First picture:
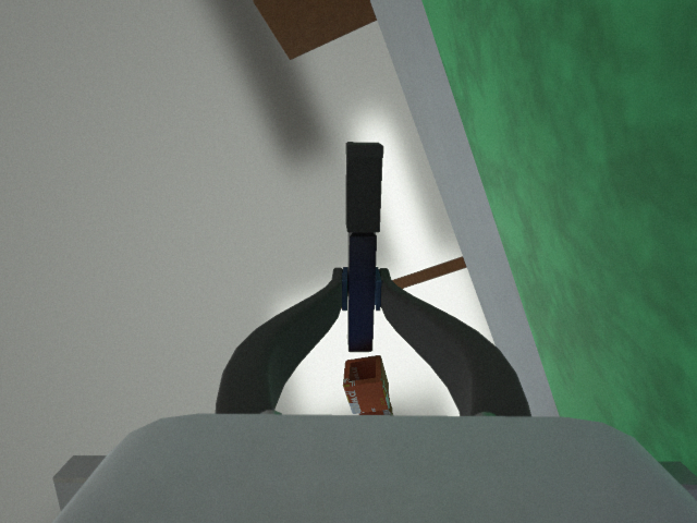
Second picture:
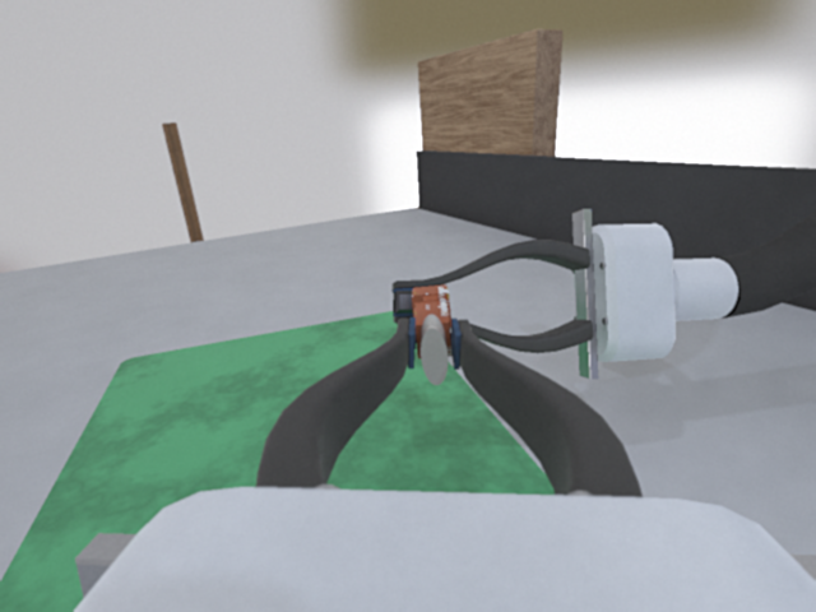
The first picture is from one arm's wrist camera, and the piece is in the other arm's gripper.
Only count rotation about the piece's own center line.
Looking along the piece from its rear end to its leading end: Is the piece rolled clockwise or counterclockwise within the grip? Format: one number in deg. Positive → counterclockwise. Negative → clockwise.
6

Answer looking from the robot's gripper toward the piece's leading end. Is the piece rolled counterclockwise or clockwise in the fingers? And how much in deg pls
Counterclockwise, 6°

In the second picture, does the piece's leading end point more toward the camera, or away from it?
Away

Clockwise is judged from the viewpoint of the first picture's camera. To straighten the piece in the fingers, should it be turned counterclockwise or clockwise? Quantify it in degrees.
Counterclockwise, 6°
